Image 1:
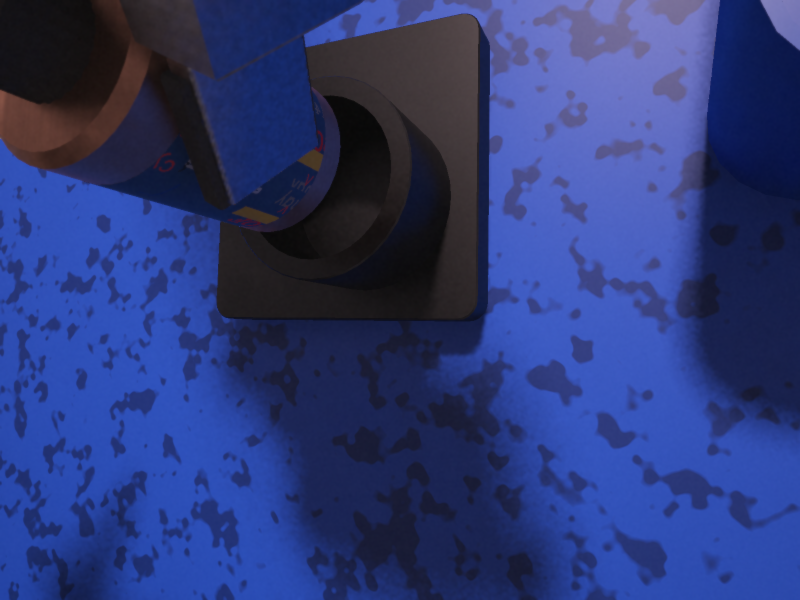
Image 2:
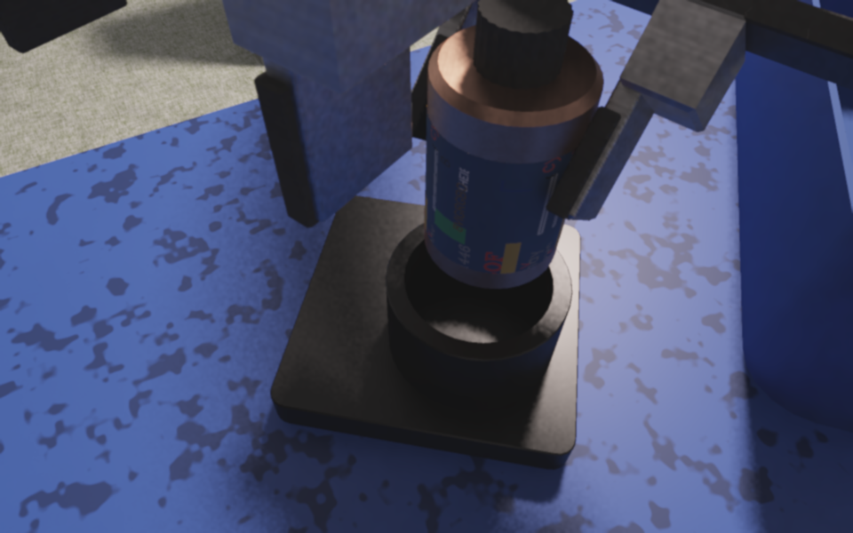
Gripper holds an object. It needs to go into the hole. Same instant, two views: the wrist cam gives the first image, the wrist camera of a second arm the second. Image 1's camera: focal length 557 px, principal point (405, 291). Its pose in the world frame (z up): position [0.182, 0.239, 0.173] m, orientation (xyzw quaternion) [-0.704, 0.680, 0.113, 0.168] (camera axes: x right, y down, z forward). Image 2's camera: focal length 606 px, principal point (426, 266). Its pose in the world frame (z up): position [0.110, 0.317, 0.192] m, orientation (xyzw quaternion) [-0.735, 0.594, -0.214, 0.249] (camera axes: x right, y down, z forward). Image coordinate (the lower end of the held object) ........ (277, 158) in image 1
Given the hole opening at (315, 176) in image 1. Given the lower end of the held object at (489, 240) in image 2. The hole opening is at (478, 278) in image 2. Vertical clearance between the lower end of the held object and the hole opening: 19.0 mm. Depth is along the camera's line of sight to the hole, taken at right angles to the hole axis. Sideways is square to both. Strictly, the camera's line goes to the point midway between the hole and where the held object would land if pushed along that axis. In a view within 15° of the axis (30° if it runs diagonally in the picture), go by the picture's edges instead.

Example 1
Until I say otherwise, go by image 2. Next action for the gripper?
It's lined up and straight, so guide it straight in.
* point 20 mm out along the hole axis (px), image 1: (270, 154)
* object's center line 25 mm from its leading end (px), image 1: (203, 120)
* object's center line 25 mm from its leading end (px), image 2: (499, 173)
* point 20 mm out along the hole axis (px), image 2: (485, 234)
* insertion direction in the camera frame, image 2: [-0.02, 0.62, 0.78]
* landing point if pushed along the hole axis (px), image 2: (483, 281)
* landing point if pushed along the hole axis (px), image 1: (319, 179)
